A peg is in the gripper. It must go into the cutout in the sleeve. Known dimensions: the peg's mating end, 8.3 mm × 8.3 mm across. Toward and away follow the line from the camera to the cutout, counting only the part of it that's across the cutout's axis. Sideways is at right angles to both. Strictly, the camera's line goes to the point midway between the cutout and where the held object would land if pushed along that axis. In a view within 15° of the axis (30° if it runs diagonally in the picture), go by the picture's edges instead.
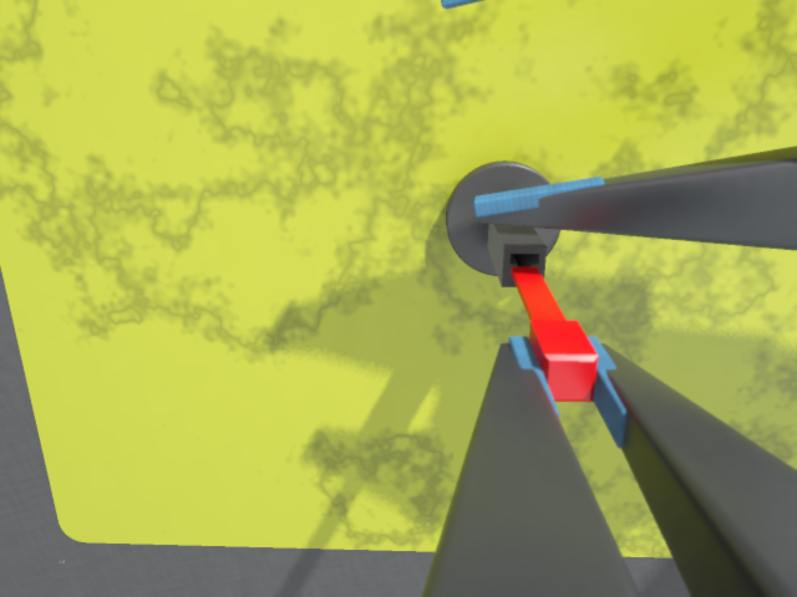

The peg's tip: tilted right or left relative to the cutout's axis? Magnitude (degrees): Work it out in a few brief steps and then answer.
Tip at [523, 278]
50 mm back along its center line: [550, 337]
If it were straight, that would be at [551, 337]
The difference has a component of 1.2 px left
At about 3.94 px/mm, that's 1.2 / 3.94 = 0.3 mm
Its rear end leans asin(0.3 / 50) = 0° that way
Final answer: 0°
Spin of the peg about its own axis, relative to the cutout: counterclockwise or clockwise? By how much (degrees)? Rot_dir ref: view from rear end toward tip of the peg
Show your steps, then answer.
Across its tip, its midline runs from [511, 278] to [536, 278]
Matched to the cutout, that would run from [511, 278] to [536, 279]
So it's rolled about 1° counterclockwise
Final answer: Counterclockwise, 1°
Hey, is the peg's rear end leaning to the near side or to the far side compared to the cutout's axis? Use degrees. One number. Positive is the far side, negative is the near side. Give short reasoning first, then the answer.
If it were straight, the peg would be seen about 20° from end-on
It's seen about 19° from end-on
Its rear end leans 20 - 19 = 1° to the near side, so its tip points to the far side
Final answer: -1
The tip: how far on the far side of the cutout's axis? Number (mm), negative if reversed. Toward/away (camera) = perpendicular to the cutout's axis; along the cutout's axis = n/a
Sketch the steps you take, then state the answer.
Tip at [523, 278], cutout at [524, 267]
Gap along the axis ≈ 0.2 mm
Pushed straight in, it lands at [523, 278]
Its miss has a component of 9.9 px to the far side
Scale that way ≈ 2.84 px/mm
Offset = 9.9 / 2.84 = 3.5 mm
Final answer: 3.5
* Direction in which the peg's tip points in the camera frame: [0.06, -0.33, 0.94]
